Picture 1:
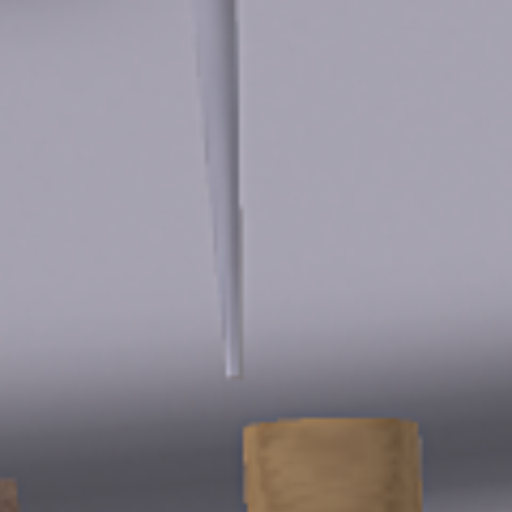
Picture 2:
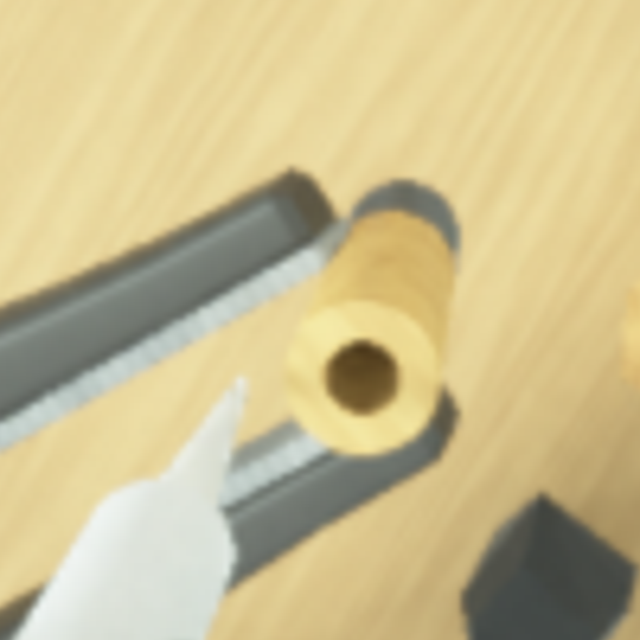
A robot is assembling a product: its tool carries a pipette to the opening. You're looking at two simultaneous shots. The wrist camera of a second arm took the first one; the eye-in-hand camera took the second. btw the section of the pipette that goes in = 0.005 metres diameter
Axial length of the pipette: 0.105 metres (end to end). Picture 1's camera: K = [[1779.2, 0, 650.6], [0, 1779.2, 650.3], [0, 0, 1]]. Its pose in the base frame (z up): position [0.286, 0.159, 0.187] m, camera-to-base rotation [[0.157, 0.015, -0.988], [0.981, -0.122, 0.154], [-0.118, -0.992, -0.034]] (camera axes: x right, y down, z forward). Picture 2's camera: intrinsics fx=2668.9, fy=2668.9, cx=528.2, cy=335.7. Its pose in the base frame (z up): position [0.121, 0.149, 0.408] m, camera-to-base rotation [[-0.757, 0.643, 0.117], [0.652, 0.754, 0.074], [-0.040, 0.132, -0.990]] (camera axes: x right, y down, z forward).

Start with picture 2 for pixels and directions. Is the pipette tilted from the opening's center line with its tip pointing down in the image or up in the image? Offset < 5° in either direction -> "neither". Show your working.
Tip at [243, 382]
50 mm back along its center line: [157, 554]
If it were straight, that would be at [157, 554]
The difference has a component of 0.0 px up in the image
At about 16.28 px/mm, that's 0.0 / 16.28 = 0.0 mm
Its rear end leans asin(0.0 / 50) = 0° that way
Final answer: neither
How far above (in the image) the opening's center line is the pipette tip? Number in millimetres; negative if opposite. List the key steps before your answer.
Tip at [243, 382], opening at [362, 377]
Gap along the axis ≈ 2.7 mm
Pushed straight in, it lands at [246, 375]
Its miss has a component of 2.3 px up in the image
Scale that way ≈ 12.43 px/mm
Offset = 2.3 / 12.43 = 0.2 mm
Final answer: 0.2
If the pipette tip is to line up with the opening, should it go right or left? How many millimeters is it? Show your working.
Tip at [243, 382], opening at [362, 377]
Gap along the axis ≈ 2.7 mm
Pushed straight in, it lands at [246, 375]
Its miss has a component of 115.3 px left
Scale that way ≈ 12.69 px/mm
Offset = 115.3 / 12.69 = 9.1 mm
Final answer: Right, 9.1 mm
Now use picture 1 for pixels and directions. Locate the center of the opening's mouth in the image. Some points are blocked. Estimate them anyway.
[331, 427]
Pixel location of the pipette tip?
[234, 378]
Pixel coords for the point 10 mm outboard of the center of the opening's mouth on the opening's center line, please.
[323, 285]
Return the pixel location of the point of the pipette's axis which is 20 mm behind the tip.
[217, 76]
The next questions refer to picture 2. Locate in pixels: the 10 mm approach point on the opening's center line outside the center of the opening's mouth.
[354, 404]
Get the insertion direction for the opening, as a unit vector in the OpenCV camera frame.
[0.00, -0.19, 0.98]
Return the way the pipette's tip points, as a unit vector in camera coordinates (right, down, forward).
[0.00, -0.19, 0.98]
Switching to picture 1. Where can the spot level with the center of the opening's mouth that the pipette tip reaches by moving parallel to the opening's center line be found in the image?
[236, 419]
